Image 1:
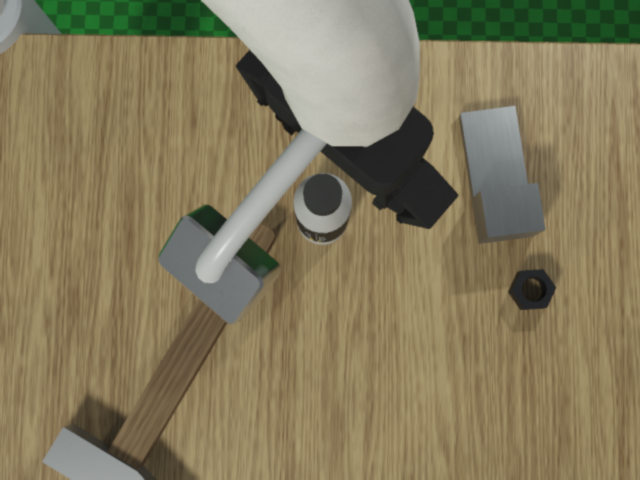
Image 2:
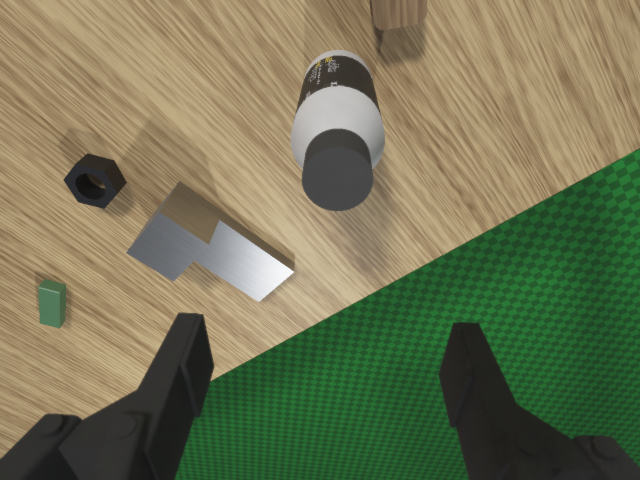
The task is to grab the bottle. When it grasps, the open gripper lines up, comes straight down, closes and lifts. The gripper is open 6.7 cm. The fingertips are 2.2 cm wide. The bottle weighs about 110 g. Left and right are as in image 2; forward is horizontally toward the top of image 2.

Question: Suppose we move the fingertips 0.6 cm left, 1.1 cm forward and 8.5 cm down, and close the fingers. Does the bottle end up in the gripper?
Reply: Yes

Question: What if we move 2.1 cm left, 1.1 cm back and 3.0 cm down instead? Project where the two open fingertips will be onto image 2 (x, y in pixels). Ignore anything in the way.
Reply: [176, 294] and [362, 301]
